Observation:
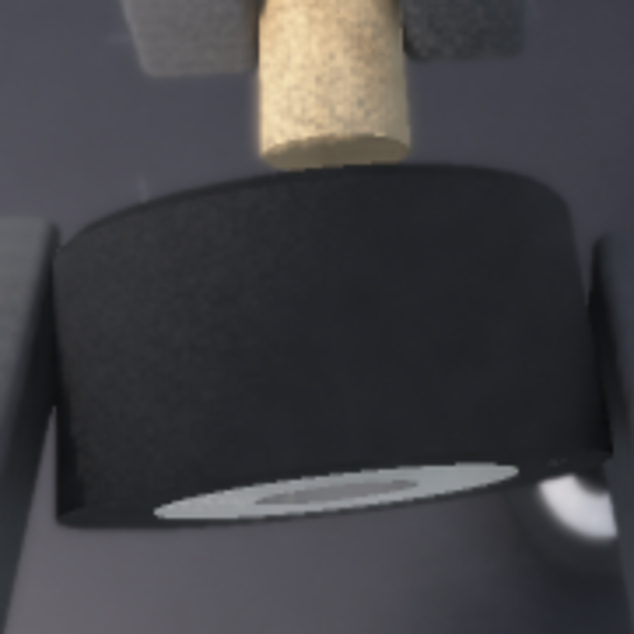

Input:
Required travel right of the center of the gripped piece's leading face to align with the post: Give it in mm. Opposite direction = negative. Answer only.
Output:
2
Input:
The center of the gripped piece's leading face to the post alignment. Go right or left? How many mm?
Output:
Right, 2 mm
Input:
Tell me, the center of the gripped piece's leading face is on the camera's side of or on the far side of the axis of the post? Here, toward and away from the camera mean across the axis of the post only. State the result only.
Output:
Far side
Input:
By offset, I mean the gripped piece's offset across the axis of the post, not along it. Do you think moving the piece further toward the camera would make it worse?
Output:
No
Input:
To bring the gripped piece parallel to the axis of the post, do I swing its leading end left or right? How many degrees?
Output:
Right, 3.6 degrees
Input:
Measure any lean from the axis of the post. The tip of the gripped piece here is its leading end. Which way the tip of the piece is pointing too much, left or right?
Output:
It points too much to the left.
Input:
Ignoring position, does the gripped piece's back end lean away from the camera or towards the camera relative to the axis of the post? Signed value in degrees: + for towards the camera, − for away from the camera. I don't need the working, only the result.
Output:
0.3
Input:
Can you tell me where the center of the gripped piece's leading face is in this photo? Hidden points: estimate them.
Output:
[311, 230]
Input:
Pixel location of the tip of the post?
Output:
[336, 154]
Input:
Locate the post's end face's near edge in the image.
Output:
[335, 134]
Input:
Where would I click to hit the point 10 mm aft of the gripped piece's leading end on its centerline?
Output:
[329, 417]
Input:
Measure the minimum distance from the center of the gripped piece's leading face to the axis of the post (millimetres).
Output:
5 mm
